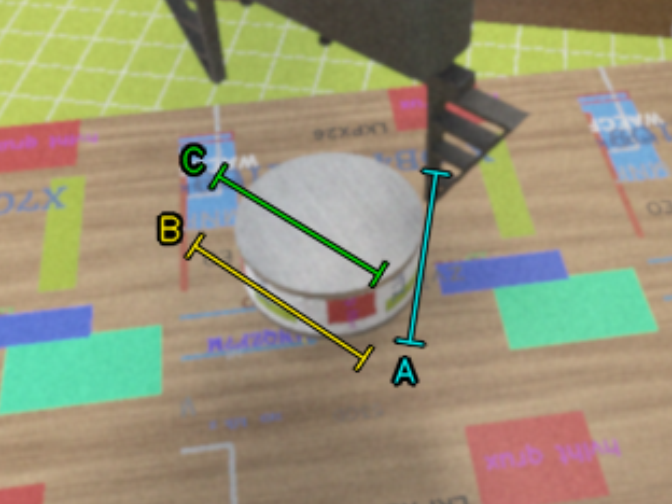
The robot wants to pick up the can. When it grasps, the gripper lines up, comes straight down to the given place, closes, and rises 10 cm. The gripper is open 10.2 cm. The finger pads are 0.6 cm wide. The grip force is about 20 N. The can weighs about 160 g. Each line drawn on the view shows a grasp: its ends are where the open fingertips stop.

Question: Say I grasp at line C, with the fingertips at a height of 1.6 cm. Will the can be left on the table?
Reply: Yes
